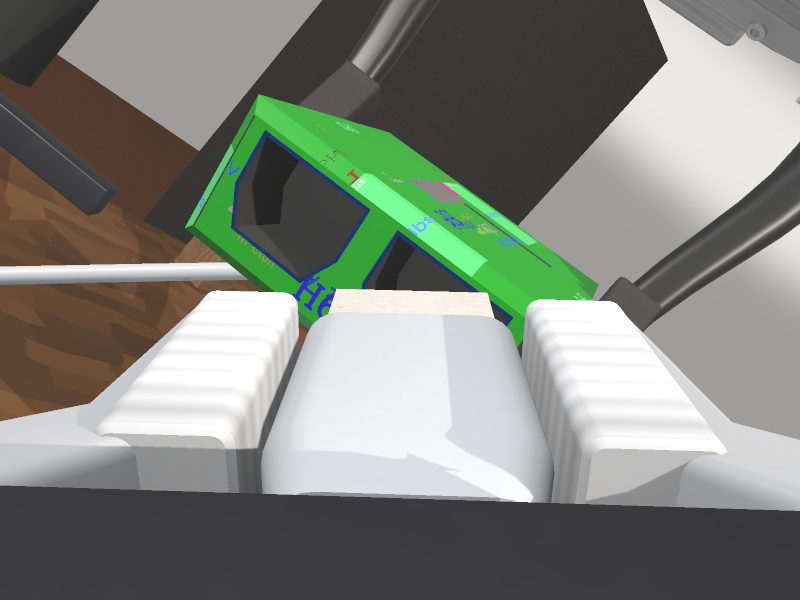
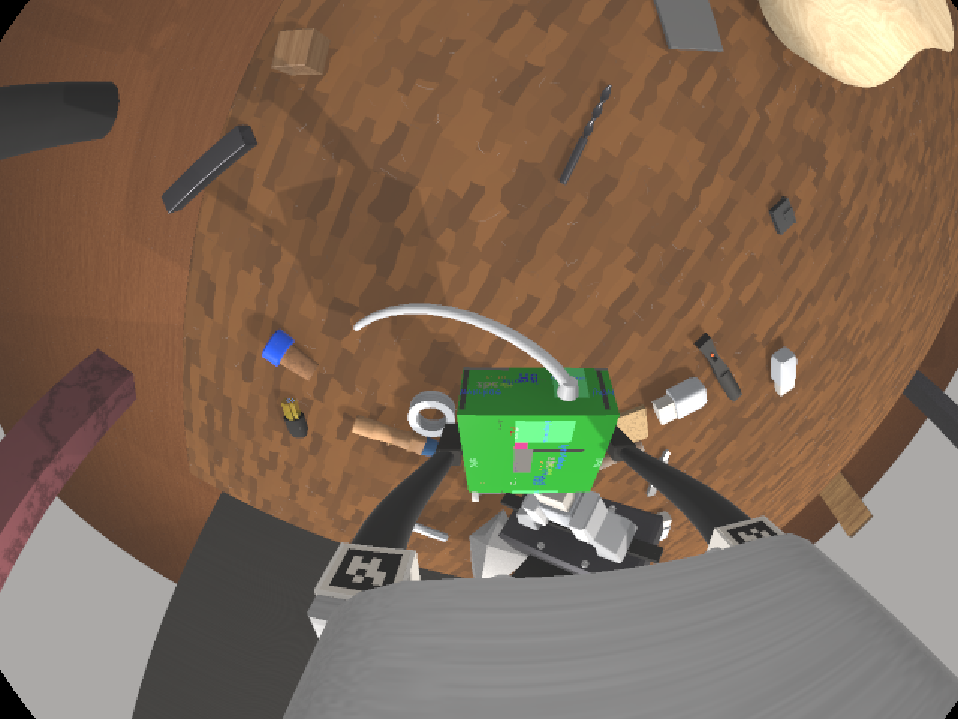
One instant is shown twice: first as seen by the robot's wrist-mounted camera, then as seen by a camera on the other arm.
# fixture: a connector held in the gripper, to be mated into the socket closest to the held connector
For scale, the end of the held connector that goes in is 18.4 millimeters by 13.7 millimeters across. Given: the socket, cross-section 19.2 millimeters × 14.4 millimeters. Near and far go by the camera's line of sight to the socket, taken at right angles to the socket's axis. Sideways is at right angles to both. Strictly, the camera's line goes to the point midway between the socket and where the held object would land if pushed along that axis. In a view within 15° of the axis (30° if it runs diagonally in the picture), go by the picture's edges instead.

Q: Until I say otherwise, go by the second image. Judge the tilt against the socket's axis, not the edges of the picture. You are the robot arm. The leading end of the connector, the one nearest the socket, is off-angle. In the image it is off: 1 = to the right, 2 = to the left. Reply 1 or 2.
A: 2

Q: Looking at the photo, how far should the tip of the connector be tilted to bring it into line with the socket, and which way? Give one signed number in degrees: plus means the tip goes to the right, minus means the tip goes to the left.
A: 20°

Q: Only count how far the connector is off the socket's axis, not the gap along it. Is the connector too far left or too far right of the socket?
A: right

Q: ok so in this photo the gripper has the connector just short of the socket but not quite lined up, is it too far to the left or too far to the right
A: too far to the right

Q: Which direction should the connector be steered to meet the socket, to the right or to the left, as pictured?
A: It should be steered to the left.

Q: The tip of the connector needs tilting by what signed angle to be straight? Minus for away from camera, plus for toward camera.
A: -7°
